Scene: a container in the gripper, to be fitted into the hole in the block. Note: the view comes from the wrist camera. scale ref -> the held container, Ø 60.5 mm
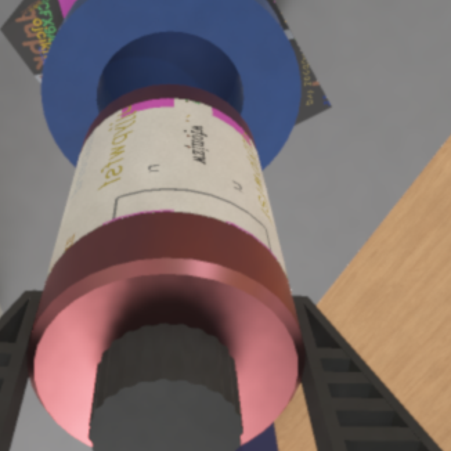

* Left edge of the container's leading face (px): (88, 158)
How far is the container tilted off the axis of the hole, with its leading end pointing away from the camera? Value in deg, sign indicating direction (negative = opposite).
0
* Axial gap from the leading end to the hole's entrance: 41.8 mm
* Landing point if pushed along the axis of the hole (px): (169, 100)
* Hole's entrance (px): (170, 99)
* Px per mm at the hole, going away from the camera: 2.1
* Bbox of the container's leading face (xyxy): [88, 87, 249, 223]
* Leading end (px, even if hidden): (169, 159)
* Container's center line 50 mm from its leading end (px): (167, 269)
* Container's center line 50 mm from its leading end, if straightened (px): (168, 269)
